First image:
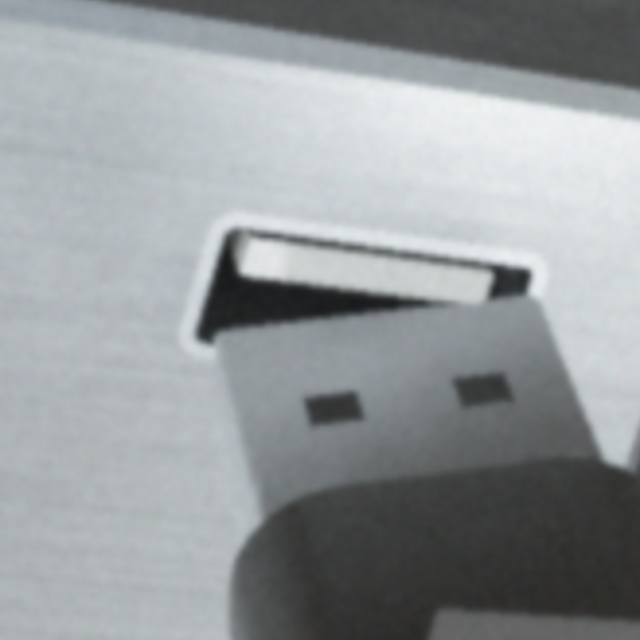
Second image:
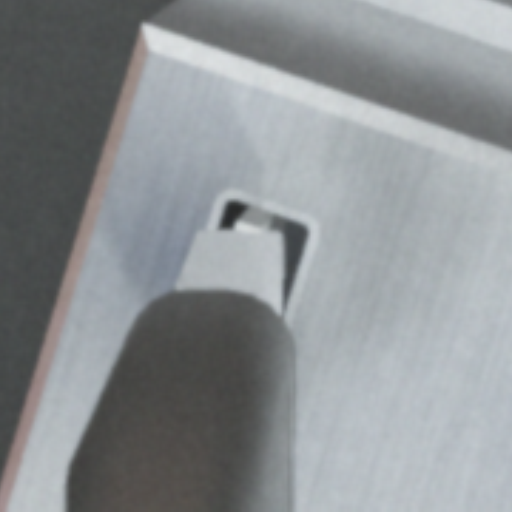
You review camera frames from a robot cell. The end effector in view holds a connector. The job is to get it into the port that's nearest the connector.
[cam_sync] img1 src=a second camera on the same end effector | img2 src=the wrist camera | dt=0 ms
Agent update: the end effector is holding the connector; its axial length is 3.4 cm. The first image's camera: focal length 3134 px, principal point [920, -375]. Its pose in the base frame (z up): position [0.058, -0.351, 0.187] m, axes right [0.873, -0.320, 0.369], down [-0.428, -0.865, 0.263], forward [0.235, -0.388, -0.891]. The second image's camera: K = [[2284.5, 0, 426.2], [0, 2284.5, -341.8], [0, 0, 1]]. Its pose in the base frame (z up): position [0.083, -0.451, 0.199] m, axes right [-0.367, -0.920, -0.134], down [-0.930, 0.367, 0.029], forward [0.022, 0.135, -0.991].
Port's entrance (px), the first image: [367, 304]
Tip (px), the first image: [378, 361]
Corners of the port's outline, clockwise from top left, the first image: [225, 222], [538, 266], [502, 381], [189, 343]
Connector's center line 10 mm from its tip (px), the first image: [431, 527]
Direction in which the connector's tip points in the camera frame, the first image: [-0.33, -0.36, 0.87]
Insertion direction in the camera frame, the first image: [-0.37, -0.26, 0.89]
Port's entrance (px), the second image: [235, 318]
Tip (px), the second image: [238, 341]
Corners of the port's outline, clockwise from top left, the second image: [226, 195], [313, 226], [244, 441], [159, 410]
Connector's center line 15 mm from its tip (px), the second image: [202, 460]
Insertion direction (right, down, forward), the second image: [0.13, -0.03, 0.99]
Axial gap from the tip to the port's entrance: 0.003 m
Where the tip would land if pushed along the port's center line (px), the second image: [250, 323]
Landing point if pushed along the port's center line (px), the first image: [361, 324]
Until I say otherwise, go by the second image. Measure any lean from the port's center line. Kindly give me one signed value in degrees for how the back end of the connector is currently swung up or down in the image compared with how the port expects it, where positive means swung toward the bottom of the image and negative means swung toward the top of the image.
+2°
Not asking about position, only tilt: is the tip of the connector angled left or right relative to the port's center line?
Left
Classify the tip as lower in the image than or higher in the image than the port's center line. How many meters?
0.000 m
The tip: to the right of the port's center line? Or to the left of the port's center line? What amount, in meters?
Right, 0.001 m
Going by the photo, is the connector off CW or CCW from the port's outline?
It's off 16° CCW.
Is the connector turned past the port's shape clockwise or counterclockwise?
counterclockwise
